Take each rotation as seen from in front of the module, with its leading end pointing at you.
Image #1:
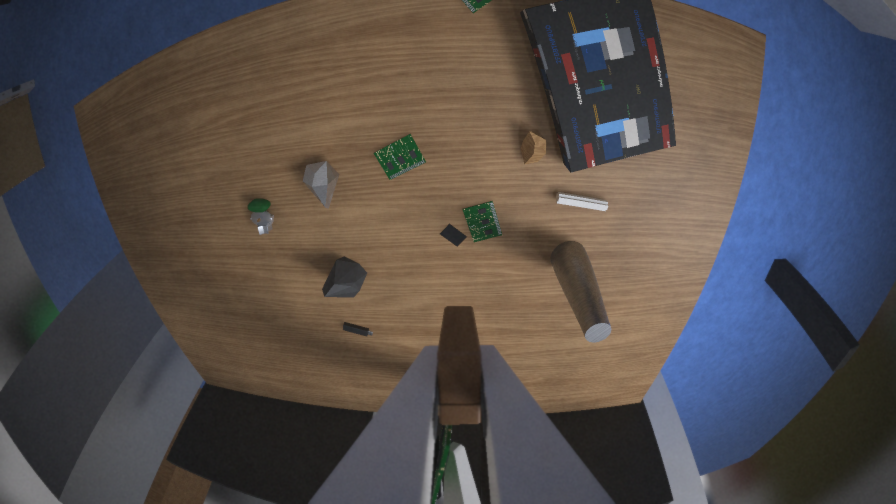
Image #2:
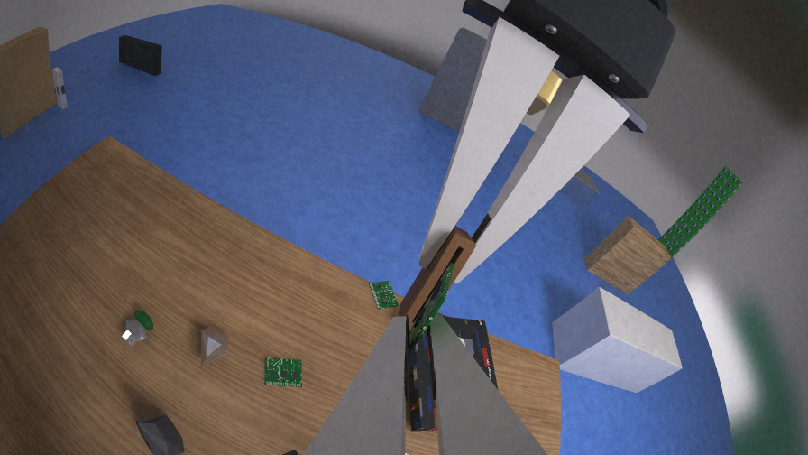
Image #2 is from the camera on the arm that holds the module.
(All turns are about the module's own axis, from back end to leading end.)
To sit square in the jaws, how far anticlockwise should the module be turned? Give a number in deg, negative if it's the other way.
-30

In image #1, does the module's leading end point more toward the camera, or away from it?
toward
